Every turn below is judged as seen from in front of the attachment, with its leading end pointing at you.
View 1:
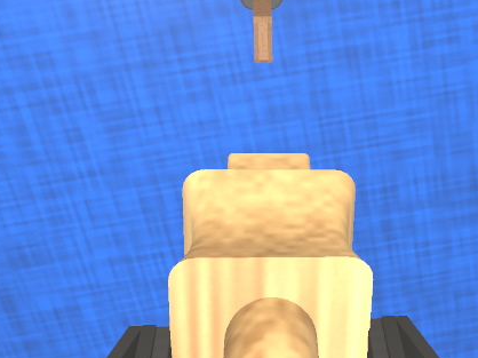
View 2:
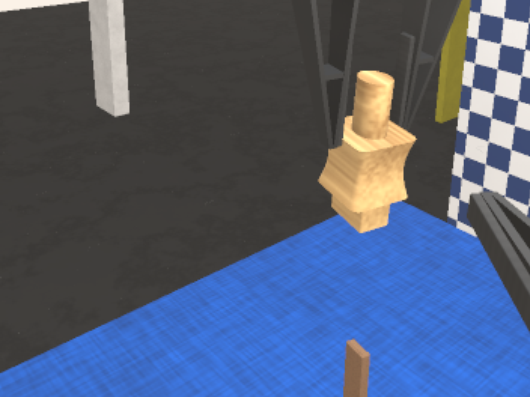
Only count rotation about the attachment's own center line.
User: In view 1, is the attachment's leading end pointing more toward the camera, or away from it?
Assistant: away

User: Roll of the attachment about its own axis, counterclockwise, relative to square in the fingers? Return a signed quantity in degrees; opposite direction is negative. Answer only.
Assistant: 2
